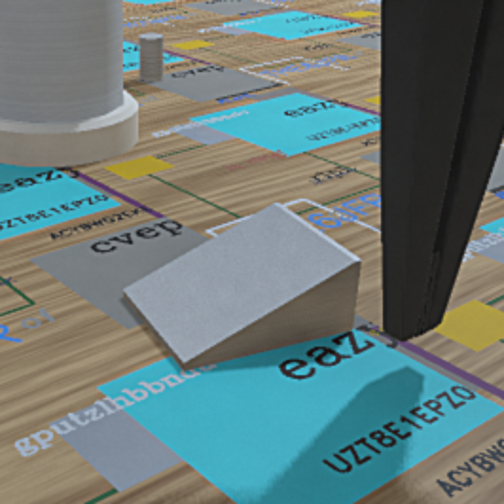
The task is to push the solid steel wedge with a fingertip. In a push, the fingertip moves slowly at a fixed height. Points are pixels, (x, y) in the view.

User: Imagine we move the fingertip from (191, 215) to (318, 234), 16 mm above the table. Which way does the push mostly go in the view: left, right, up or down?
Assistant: right

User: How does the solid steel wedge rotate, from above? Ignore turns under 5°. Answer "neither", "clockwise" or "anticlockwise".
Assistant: clockwise
